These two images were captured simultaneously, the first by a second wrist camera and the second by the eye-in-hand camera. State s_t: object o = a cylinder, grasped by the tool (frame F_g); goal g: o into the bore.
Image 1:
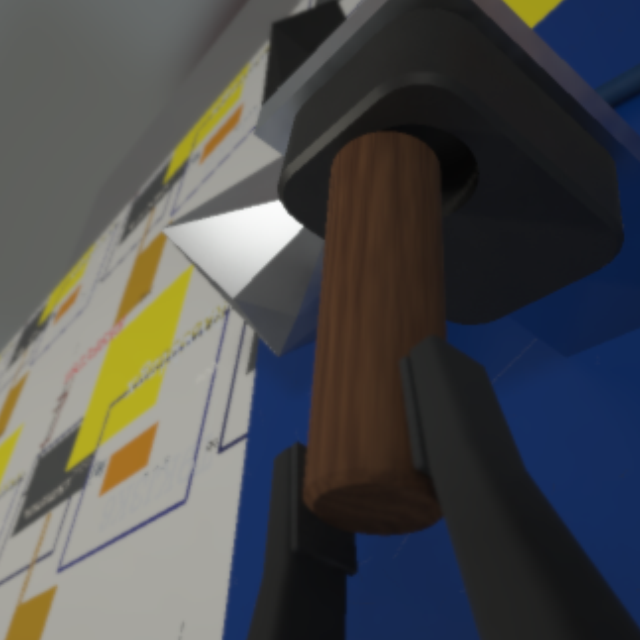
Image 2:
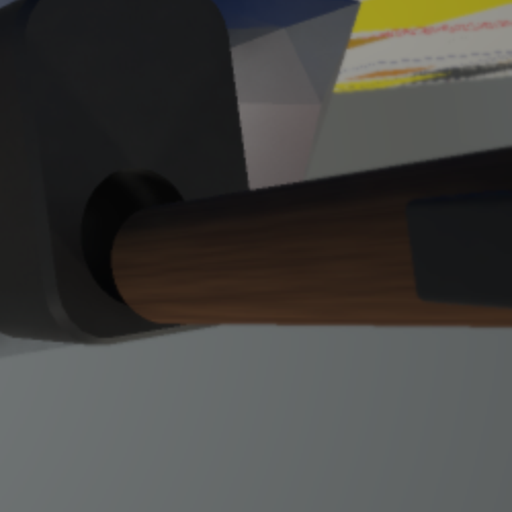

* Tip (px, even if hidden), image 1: [385, 170]
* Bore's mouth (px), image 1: [412, 176]
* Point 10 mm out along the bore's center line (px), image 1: [408, 219]
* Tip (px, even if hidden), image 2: [156, 265]
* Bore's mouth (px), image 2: [139, 237]
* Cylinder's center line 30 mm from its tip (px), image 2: [367, 248]
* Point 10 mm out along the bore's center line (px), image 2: [199, 233]
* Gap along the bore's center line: 0.7 mm
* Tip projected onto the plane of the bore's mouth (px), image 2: [151, 265]
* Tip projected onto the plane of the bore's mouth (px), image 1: [385, 167]
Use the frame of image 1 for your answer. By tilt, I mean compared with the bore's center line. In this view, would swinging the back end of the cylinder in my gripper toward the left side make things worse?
No
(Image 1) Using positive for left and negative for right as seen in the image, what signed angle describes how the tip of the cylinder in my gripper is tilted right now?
4°
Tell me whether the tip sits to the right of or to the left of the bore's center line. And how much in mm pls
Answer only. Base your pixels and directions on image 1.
Left, 4.7 mm
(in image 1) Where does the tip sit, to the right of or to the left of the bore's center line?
Left
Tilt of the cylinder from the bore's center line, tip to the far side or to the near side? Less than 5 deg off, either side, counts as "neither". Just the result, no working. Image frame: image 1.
neither
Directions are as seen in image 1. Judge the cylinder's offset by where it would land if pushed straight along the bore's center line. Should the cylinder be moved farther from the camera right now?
Yes
